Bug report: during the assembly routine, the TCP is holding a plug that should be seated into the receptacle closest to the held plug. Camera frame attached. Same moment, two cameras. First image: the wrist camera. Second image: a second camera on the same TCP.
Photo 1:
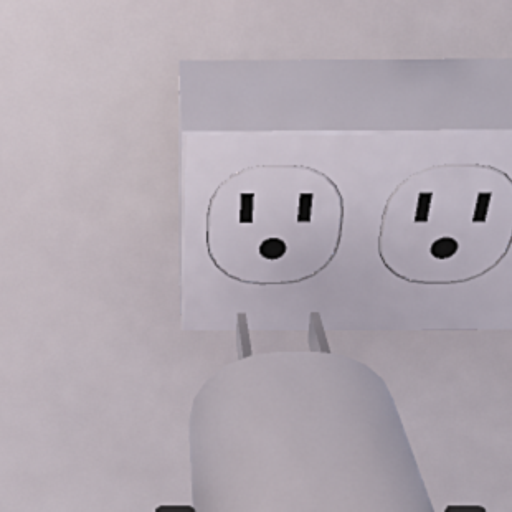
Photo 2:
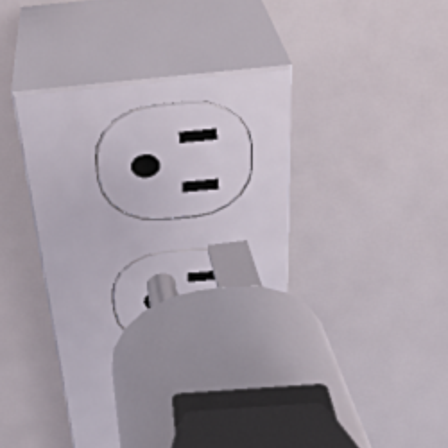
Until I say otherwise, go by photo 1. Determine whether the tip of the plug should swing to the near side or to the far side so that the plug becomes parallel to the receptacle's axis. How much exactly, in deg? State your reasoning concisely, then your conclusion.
If it were straight, the plug would be seen about 45° from end-on
It's seen about 42° from end-on
Its tail end leans 45 - 42 = 3° to the near side, so its tip points to the far side
Final answer: near side, 3°
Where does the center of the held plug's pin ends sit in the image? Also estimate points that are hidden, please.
(275, 348)
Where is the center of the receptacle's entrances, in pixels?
(274, 227)
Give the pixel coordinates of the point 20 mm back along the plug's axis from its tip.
(292, 438)
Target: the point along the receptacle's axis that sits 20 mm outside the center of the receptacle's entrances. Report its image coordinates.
(287, 287)
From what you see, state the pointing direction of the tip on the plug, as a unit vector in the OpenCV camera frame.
[0.00, -0.42, 0.91]
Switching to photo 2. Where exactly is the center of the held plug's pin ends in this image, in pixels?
(196, 277)
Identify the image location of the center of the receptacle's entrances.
(174, 163)
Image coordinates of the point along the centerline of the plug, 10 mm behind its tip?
(208, 325)
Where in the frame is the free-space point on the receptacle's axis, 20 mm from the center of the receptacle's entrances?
(186, 230)
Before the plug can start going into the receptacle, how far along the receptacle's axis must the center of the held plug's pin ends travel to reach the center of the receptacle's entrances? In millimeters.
36.3 mm
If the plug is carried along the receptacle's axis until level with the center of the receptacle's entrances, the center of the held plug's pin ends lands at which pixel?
(172, 145)
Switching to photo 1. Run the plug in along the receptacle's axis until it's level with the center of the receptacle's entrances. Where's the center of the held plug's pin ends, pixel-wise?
(253, 228)
